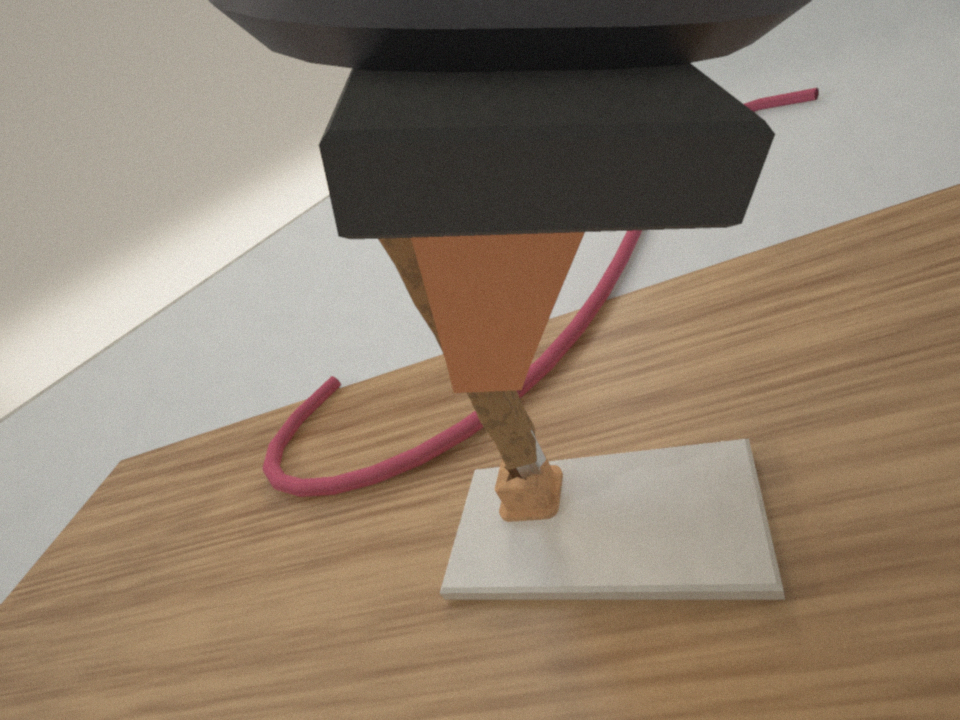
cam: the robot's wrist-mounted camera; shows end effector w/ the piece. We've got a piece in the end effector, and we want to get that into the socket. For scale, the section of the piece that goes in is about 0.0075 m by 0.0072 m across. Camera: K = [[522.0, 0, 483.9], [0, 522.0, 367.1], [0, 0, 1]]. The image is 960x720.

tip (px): [531, 467]
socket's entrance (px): [518, 469]
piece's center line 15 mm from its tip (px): [509, 423]
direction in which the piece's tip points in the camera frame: [0.39, 0.75, 0.53]
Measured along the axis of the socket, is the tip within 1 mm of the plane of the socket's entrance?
yes
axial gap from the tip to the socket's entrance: 0 mm
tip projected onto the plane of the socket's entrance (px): [532, 467]
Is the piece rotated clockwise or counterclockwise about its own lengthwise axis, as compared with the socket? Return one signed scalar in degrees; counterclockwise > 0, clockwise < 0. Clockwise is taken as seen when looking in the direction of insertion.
11
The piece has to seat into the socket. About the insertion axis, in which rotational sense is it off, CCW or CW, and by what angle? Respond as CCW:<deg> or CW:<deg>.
CCW:11
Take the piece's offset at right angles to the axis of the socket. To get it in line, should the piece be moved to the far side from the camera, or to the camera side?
To the far side from the camera, 2 mm.
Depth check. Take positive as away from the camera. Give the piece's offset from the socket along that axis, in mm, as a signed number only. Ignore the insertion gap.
-2
